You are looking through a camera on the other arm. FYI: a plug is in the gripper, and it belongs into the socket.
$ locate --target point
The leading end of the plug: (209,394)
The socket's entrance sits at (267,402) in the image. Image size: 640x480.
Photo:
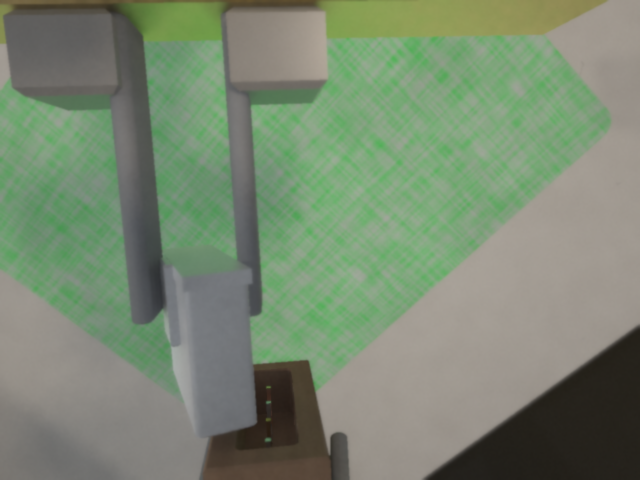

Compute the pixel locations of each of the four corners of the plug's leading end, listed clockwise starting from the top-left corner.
(172,370), (218,361), (258,425), (196,441)
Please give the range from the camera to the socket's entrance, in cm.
8.5 cm
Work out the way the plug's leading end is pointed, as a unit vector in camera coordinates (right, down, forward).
[0.04, 0.99, 0.13]
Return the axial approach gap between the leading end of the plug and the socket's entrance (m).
0.002 m
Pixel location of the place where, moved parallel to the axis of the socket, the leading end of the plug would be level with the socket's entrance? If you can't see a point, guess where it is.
(210,407)
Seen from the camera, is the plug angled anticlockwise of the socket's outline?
Yes
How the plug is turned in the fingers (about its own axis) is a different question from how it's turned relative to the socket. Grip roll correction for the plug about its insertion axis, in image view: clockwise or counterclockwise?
clockwise
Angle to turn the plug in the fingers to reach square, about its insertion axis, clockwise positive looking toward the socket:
+18°
